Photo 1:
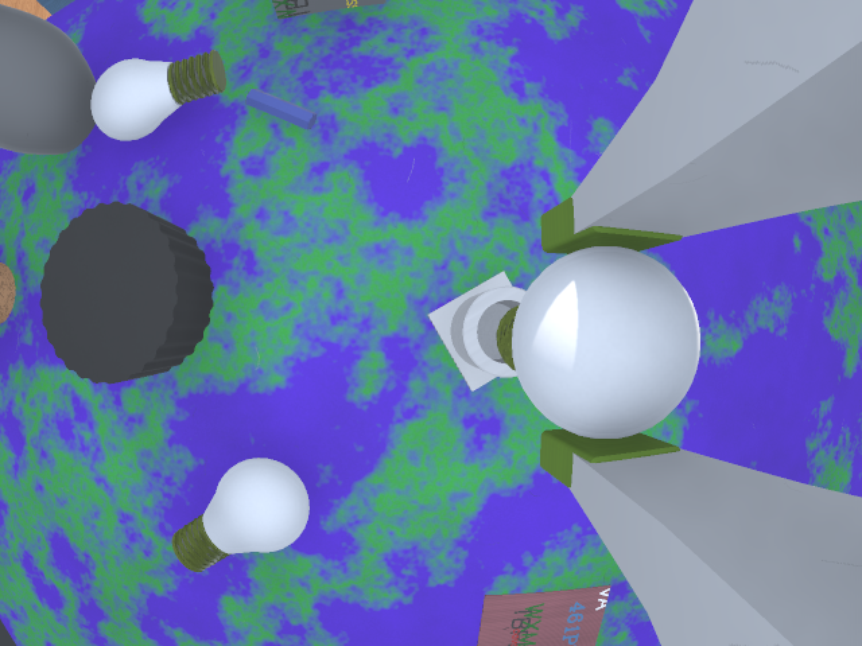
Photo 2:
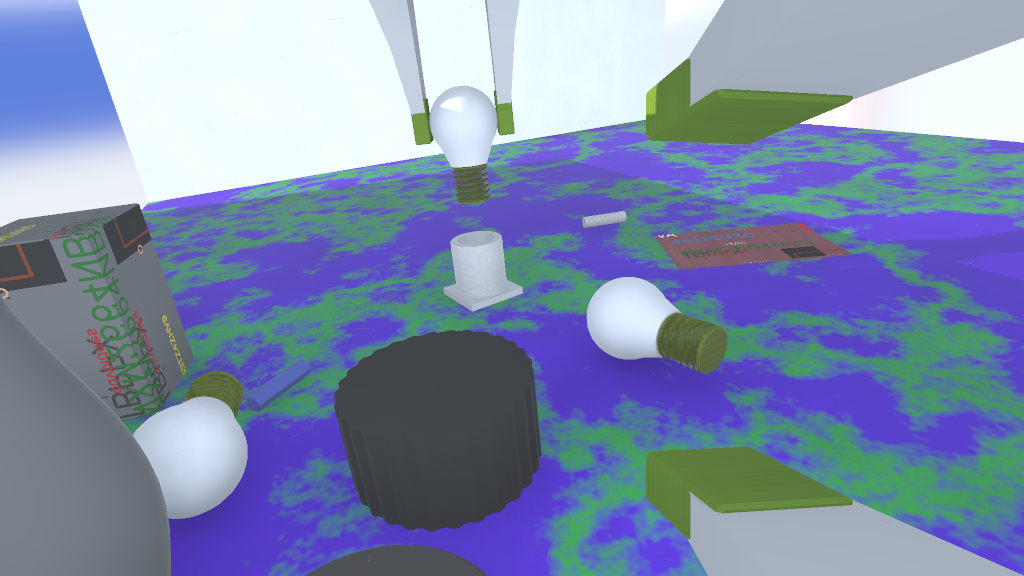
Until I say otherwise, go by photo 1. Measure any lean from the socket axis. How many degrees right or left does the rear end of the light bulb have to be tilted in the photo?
3° left.
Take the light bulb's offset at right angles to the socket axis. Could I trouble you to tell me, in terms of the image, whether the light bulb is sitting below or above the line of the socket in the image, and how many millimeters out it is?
Below, 1.3 mm
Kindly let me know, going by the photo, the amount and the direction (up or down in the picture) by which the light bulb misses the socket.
Down, 1.3 mm
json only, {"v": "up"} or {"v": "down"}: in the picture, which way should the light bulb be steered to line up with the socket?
{"v": "up"}
